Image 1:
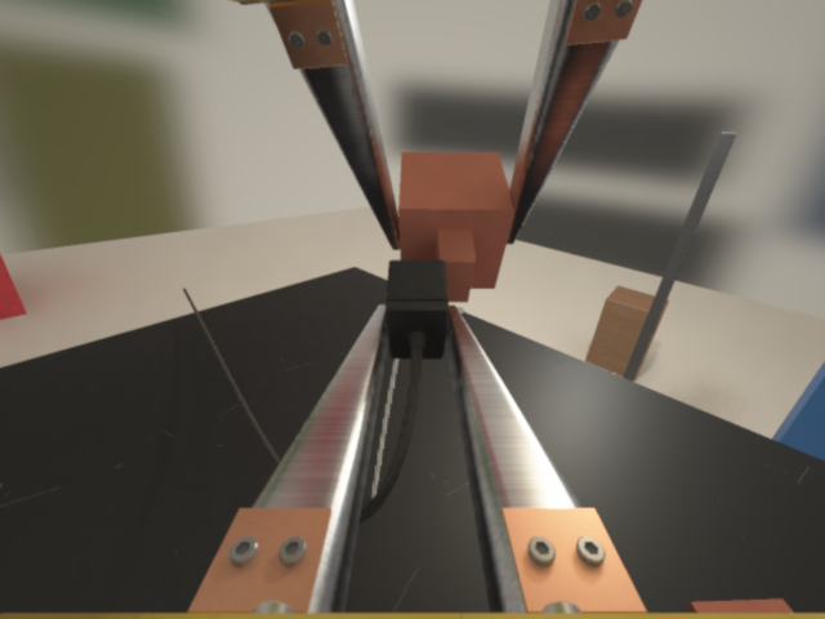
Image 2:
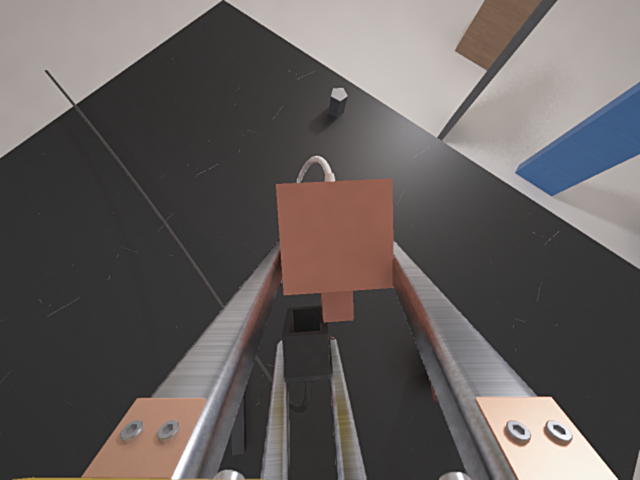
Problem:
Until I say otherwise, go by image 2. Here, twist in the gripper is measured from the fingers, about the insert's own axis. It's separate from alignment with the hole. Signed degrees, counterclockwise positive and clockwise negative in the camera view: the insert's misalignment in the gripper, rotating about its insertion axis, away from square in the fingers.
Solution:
5.2°

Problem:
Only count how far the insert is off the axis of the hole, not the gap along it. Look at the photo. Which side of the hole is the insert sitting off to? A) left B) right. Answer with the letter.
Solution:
B

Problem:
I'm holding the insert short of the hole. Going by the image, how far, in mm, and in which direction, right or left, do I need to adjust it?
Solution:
18.9 mm, left

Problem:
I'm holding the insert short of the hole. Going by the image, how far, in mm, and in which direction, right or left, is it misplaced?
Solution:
18.9 mm, right
